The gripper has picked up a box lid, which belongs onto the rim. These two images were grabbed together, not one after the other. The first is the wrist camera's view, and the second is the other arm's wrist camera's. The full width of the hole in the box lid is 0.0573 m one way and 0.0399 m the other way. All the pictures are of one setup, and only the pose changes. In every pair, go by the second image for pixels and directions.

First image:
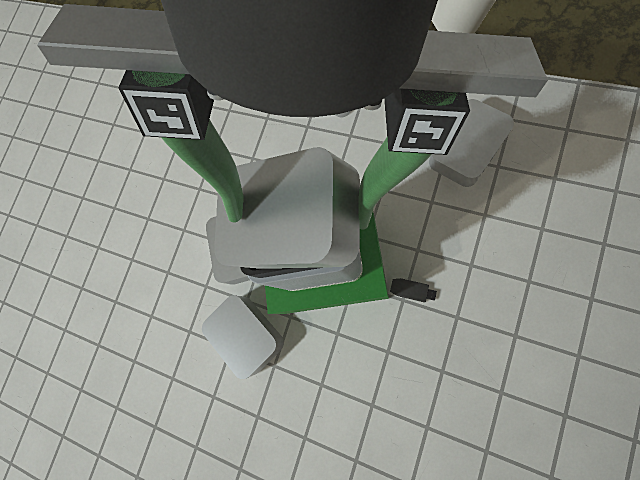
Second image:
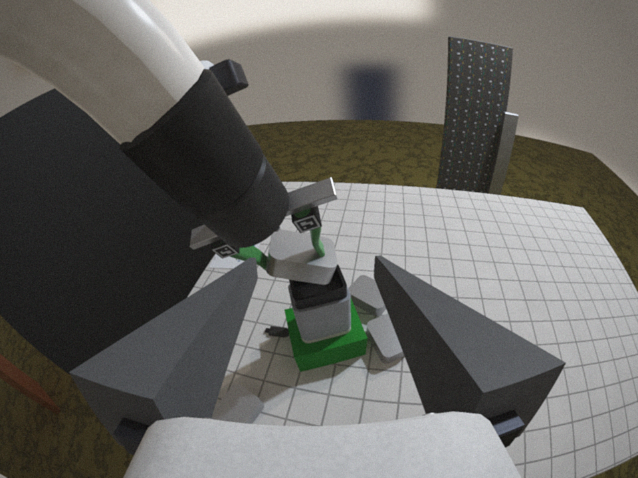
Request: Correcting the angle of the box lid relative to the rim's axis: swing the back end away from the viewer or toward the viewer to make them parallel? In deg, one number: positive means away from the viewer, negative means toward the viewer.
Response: -1
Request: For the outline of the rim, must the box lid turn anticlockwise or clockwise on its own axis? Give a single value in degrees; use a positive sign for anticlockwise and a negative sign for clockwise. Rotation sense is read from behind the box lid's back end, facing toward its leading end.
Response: 10
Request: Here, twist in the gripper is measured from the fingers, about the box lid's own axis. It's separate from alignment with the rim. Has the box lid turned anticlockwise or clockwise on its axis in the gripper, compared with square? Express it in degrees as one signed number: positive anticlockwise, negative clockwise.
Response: 2
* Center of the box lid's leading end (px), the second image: [298, 264]
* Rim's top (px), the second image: [316, 281]
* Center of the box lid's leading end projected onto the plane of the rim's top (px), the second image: [302, 282]
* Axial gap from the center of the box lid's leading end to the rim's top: 28 mm

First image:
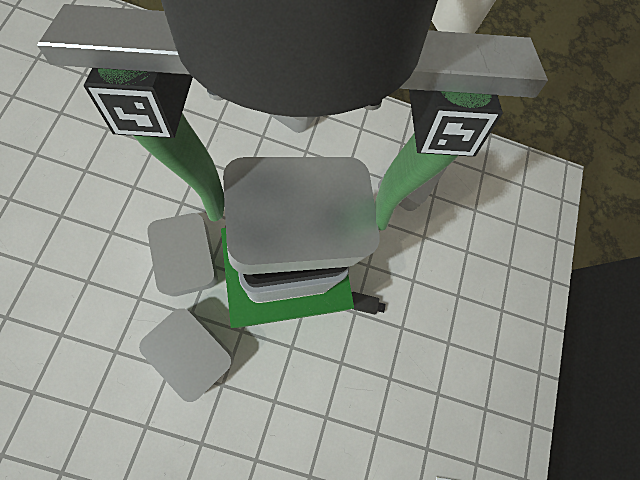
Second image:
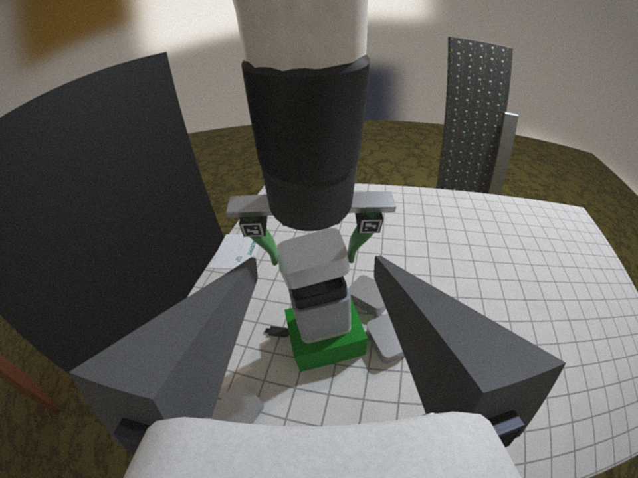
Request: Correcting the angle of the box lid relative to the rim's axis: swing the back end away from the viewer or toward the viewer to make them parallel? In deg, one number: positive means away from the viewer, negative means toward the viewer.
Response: 1
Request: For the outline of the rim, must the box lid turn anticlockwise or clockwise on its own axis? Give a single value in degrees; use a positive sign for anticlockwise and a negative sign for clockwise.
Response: 3
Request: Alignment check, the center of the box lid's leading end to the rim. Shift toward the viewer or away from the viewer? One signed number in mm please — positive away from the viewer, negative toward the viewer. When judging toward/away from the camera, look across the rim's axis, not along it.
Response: 3
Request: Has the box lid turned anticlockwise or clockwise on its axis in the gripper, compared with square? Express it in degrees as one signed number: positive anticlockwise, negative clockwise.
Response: 9
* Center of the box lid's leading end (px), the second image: [315, 265]
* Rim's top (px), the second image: [316, 281]
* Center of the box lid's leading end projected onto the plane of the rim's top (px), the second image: [317, 282]
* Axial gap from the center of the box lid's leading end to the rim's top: 26 mm

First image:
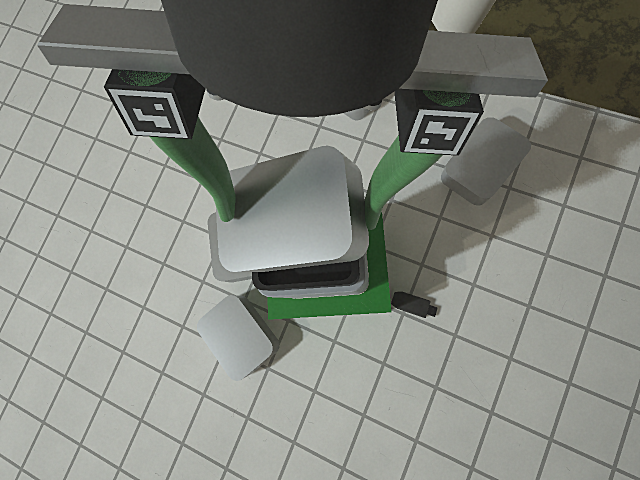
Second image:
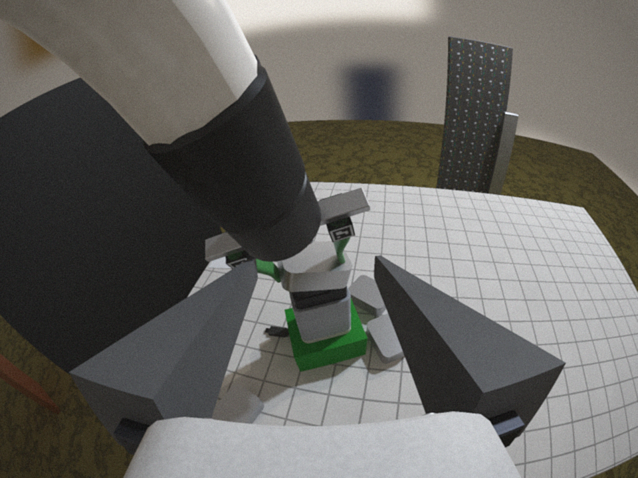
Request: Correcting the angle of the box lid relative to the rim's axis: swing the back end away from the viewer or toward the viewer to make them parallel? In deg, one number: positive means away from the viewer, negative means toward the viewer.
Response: -5
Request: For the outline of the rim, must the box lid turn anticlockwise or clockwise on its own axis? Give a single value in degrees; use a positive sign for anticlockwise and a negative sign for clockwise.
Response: -1
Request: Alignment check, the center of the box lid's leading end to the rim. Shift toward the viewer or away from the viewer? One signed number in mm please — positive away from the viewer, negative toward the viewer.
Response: 11
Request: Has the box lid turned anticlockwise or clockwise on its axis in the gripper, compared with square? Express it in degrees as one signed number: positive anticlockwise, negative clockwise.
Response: 9
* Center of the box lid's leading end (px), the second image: [311, 274]
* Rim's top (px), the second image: [316, 281]
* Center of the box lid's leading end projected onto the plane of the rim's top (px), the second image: [314, 289]
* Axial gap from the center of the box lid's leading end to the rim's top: 24 mm

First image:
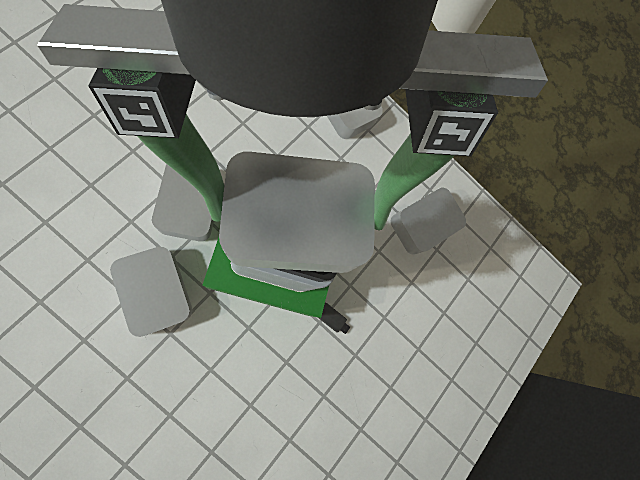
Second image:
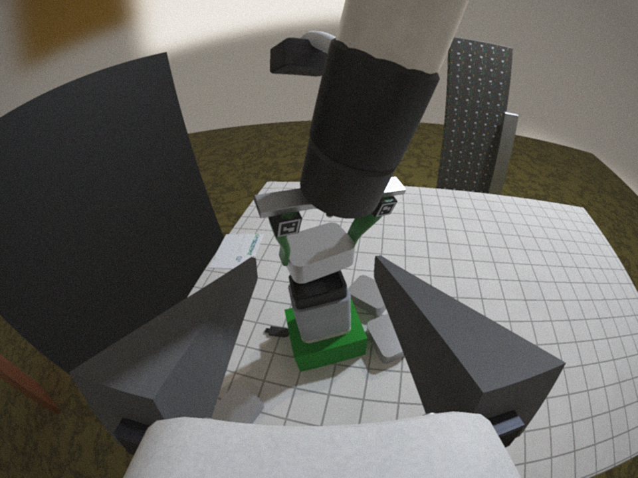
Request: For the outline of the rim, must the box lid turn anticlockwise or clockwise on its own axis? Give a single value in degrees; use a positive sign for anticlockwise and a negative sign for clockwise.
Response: -12
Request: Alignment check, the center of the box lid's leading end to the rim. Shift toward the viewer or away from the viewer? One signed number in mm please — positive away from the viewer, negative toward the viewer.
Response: -2
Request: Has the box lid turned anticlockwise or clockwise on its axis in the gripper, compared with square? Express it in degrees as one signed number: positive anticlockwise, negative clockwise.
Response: 0
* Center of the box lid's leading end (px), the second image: [317, 259]
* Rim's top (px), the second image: [316, 281]
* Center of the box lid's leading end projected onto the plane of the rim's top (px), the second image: [320, 279]
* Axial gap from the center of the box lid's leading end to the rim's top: 29 mm

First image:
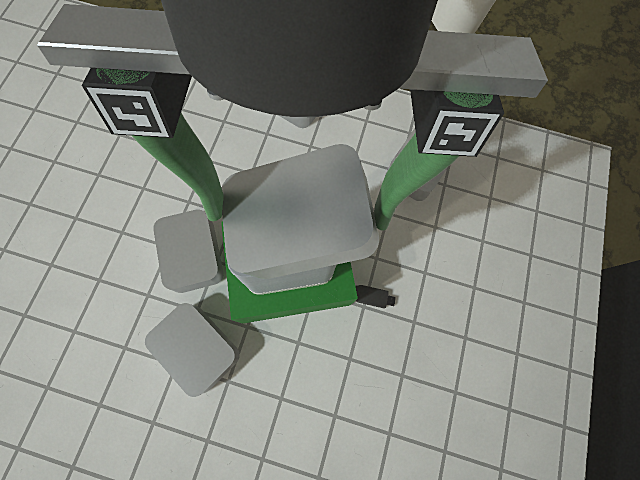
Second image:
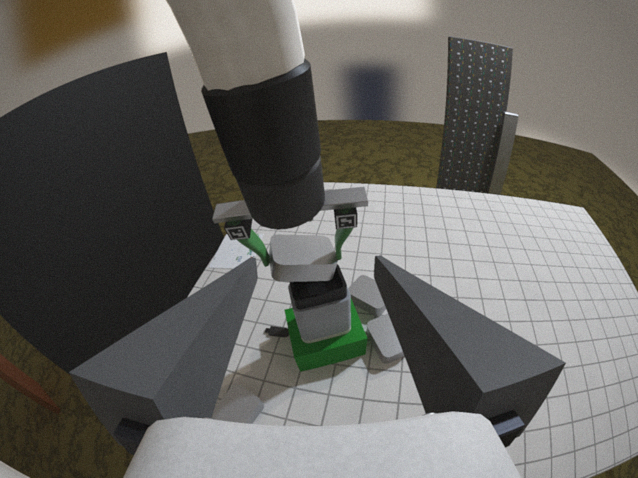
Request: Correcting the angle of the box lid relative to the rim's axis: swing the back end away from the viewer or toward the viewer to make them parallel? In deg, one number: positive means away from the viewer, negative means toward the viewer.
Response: -1
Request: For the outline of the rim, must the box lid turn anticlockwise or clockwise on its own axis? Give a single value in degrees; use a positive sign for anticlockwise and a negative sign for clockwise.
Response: 0
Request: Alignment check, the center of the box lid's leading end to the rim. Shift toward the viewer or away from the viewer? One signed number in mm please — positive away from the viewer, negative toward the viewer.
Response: -8
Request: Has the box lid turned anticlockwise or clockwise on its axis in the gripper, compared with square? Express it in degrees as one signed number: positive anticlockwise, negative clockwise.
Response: 12
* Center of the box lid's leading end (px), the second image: [300, 265]
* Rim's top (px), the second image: [316, 281]
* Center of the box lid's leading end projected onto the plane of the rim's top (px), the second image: [302, 277]
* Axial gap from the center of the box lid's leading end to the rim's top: 19 mm
